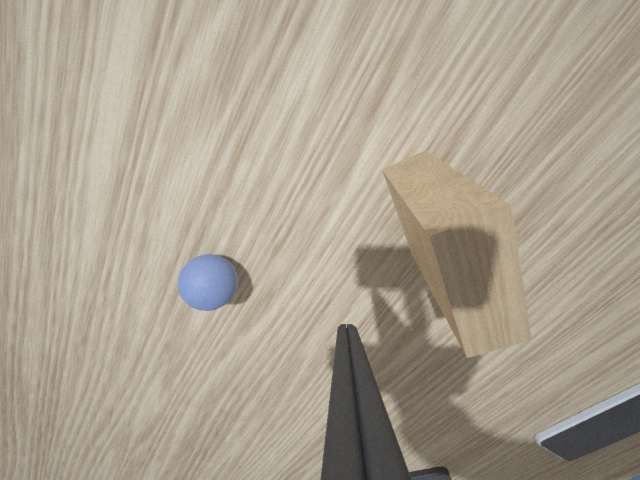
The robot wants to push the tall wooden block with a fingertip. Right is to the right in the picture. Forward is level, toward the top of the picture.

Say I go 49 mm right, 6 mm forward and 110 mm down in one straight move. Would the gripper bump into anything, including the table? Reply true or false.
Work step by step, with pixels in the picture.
Path of the gripper's tip: [346, 327] to [410, 192]
Height above the table: 114 mm to 4 mm
After 68 mm, a finger hits the tall wooden block at [437, 263].
Answer: true
